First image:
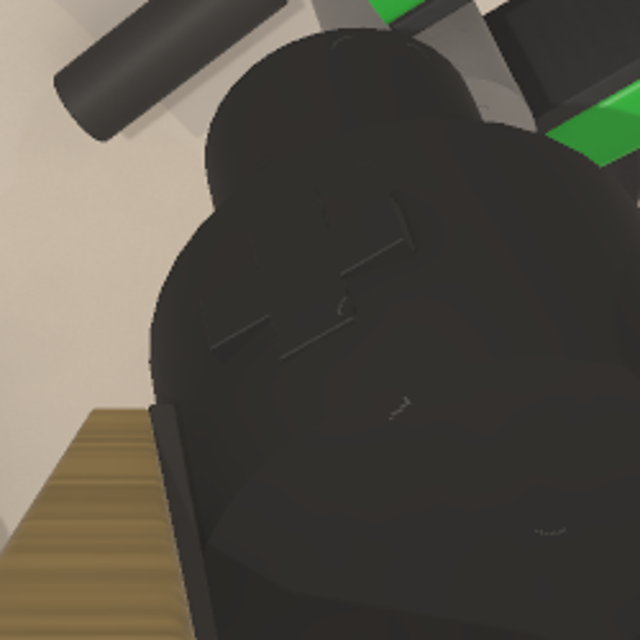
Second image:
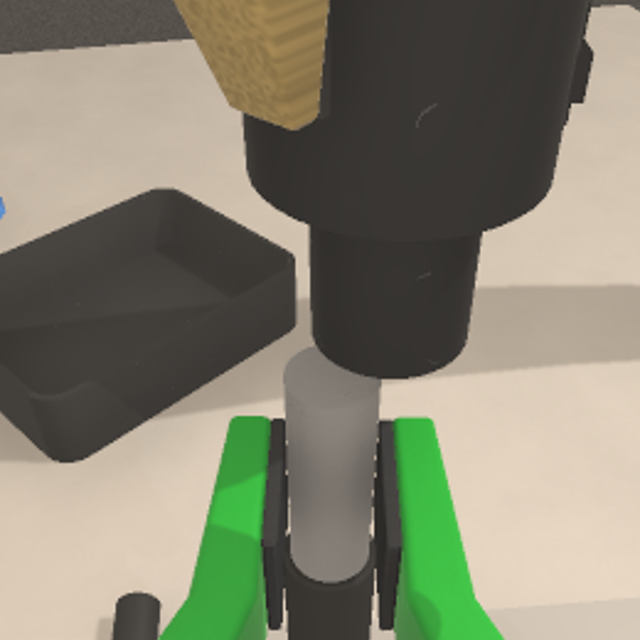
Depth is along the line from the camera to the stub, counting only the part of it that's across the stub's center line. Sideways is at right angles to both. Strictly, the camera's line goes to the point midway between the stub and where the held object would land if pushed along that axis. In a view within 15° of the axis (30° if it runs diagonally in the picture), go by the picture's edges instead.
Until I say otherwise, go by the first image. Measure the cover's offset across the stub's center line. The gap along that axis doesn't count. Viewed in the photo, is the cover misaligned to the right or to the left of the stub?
Left

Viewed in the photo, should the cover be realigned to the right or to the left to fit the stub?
Right

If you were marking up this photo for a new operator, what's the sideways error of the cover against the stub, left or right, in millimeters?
Left, 8.0 mm

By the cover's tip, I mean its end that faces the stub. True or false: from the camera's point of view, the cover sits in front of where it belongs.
True

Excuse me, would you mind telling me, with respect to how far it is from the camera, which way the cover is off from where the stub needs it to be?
Too near the camera
